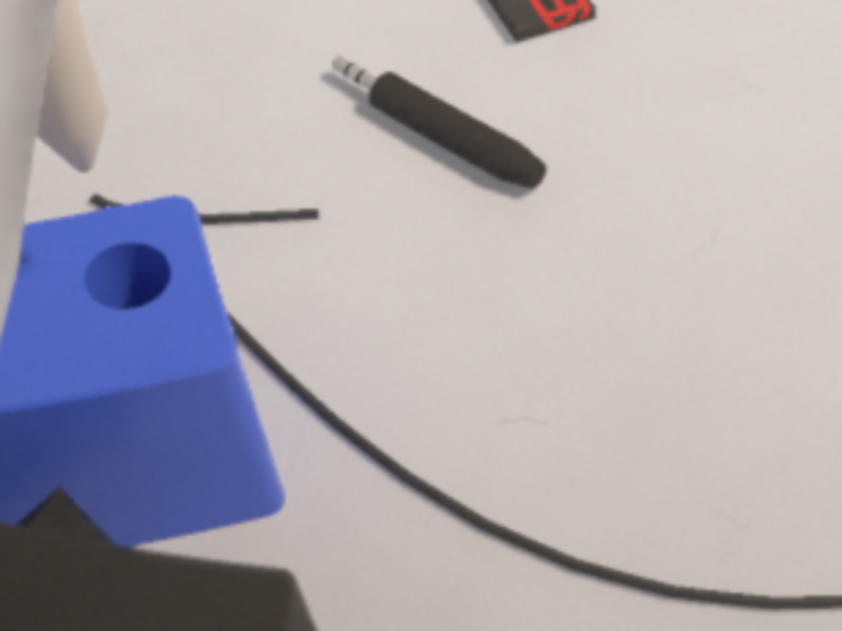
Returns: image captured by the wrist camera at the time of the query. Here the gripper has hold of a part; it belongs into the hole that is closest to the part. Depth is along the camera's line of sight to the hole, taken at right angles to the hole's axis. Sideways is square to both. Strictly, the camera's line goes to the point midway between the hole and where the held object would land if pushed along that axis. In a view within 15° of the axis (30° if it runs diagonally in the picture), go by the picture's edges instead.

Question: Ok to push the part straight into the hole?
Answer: Yes. It's lined up and straight, so guide it straight in.

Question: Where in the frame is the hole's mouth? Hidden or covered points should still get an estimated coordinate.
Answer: (127, 275)

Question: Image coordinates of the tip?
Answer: (84, 165)

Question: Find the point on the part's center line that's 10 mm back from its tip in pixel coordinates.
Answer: (67, 112)

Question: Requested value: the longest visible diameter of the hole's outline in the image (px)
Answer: 88

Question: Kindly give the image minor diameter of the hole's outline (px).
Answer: 66

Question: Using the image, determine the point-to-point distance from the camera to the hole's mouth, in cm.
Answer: 18.9 cm

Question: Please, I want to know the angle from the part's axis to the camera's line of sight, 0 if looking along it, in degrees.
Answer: 46

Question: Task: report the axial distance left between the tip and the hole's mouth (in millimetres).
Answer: 23.5

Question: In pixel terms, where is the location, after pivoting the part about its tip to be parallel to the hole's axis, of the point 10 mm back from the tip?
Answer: (67, 112)

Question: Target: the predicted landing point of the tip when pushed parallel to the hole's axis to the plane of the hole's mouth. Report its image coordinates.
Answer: (122, 274)
